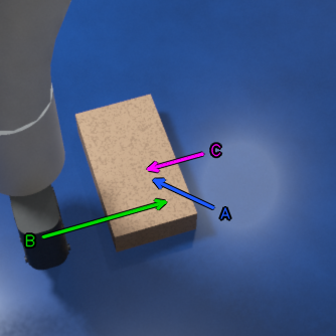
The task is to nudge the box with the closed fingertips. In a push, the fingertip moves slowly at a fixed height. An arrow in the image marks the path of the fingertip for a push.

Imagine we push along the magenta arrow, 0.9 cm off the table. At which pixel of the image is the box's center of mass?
[134, 170]

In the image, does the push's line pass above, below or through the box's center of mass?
Through it

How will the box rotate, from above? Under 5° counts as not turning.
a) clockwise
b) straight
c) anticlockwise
b
